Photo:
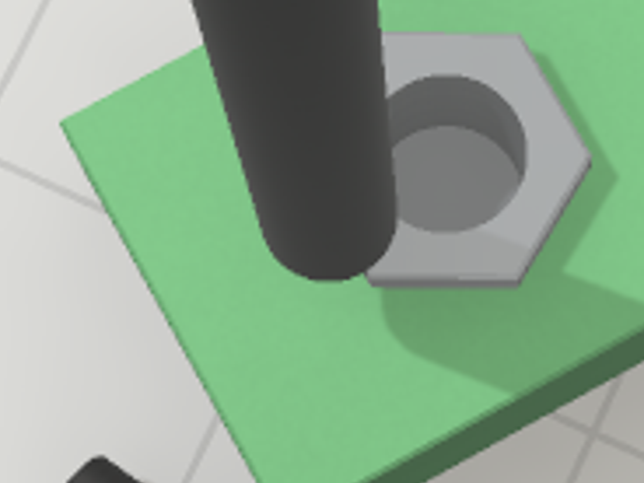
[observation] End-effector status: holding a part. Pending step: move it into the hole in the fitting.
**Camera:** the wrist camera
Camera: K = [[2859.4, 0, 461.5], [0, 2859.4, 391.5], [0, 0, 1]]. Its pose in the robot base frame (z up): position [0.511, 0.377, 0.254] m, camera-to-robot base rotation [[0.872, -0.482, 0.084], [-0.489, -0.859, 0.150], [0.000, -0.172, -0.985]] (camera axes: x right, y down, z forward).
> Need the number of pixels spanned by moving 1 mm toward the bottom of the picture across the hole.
11.7

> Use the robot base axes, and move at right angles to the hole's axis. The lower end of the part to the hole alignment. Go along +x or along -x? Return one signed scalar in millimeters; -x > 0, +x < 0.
-11.8

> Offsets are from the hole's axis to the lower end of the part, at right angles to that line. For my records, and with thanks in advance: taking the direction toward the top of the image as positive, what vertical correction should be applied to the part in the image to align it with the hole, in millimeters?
+7.7 mm

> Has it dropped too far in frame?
Yes

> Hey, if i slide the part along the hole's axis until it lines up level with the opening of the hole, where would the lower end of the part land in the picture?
[334, 243]

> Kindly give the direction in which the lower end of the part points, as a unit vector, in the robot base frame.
[0.00, 0.00, -1.00]

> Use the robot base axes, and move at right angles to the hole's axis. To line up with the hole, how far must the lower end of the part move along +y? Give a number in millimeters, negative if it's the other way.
+2.2

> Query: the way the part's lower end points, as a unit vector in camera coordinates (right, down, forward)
[0.00, 0.17, 0.99]

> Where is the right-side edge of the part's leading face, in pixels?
[397, 214]

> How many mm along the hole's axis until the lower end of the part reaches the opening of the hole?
Can't tell exactly from nearly end-on: about 0 to 18 mm. A side view would settle it.

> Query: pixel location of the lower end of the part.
[328, 214]

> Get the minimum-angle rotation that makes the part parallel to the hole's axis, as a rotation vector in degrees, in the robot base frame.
[0, 0, 0]

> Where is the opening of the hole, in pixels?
[445, 153]

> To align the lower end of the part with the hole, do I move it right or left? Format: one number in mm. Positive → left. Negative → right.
-9.2

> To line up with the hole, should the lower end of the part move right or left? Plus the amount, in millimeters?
right, 9.2 mm

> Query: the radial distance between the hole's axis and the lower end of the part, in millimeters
12.0 mm
